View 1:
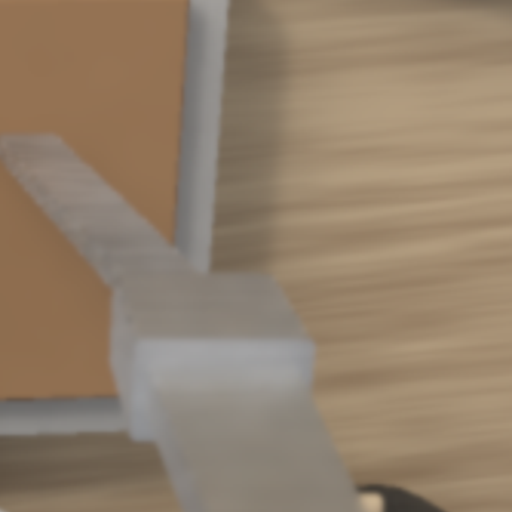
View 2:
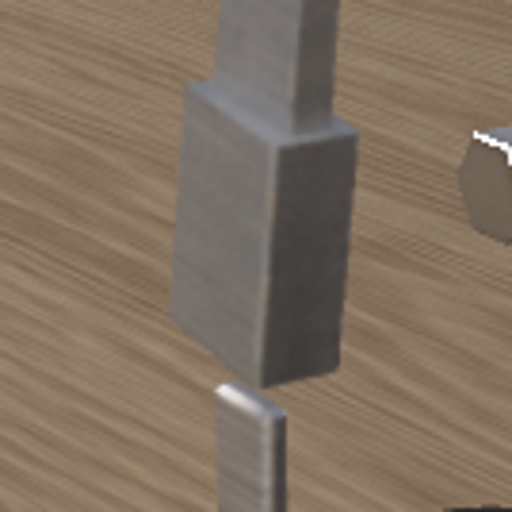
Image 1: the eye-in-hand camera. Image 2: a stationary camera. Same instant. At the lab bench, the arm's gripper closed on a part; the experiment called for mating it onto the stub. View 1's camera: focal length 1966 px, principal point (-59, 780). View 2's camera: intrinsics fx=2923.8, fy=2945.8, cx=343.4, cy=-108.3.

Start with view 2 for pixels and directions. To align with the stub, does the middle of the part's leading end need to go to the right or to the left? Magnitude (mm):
left, 0.1 mm

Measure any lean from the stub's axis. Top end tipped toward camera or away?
toward

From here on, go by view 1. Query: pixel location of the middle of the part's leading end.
(190, 319)

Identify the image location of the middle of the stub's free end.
(179, 305)

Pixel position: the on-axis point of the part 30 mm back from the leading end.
(247, 450)

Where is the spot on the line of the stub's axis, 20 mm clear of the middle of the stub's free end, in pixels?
(251, 381)

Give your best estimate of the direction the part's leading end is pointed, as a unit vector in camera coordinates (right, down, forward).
[0.00, -0.48, 0.88]

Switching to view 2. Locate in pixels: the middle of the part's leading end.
(252, 346)

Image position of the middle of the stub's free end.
(251, 394)

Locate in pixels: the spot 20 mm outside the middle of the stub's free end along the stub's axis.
(249, 116)

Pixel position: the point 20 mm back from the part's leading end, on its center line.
(273, 77)

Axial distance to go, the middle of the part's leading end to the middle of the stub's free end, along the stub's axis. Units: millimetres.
3.4 mm

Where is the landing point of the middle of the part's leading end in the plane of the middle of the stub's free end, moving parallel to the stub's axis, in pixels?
(252, 393)

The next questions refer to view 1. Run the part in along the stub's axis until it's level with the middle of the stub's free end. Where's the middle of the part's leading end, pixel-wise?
(179, 307)

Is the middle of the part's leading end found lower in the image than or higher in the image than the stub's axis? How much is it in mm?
lower, 0.2 mm

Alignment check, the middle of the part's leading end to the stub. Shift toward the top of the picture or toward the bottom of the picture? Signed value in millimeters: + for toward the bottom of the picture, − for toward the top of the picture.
-0.2
